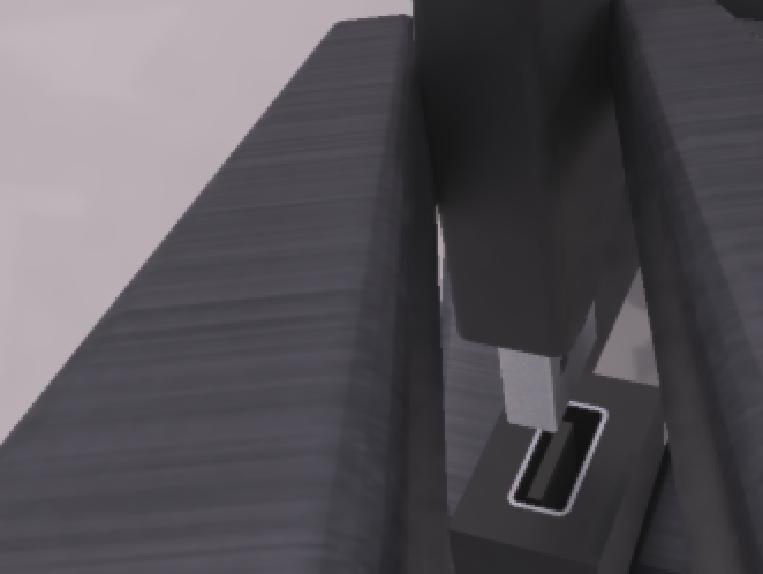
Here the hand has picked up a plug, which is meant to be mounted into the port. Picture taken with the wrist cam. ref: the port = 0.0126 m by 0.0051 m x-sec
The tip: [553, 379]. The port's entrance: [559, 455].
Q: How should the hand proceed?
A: It's lined up and straight, so slide it straight in.
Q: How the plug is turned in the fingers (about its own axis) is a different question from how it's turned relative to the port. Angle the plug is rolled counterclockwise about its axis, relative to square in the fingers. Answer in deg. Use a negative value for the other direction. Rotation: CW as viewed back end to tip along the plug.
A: -22.6
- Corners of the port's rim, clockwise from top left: [554, 401], [604, 412], [564, 513], [511, 501]
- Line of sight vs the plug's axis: 43.1°
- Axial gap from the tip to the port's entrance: 10.4 mm
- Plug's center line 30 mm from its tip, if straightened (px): [525, 106]
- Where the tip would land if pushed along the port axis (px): [560, 456]
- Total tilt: 0.1°
